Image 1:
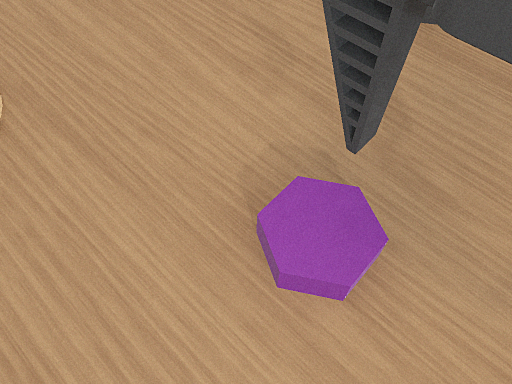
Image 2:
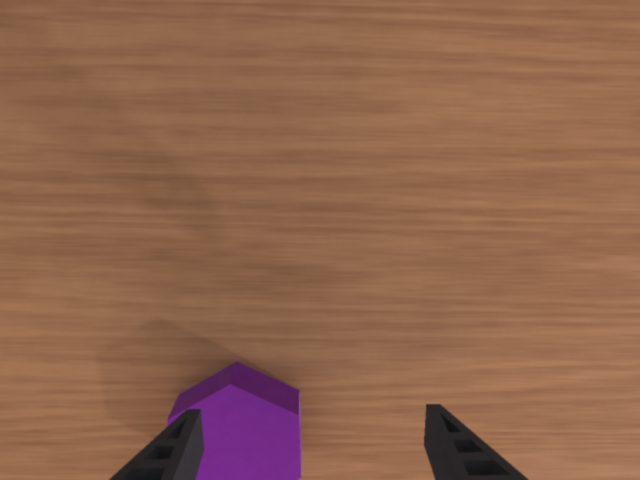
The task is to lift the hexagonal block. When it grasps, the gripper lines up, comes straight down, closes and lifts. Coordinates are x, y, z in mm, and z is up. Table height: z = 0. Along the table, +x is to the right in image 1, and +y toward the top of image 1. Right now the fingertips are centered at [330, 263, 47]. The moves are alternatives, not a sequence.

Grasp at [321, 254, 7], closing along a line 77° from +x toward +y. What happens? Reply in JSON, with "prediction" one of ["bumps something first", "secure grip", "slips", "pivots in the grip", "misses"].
{"prediction": "slips"}

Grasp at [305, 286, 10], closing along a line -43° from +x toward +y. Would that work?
No

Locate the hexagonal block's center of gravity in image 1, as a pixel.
[319, 235]
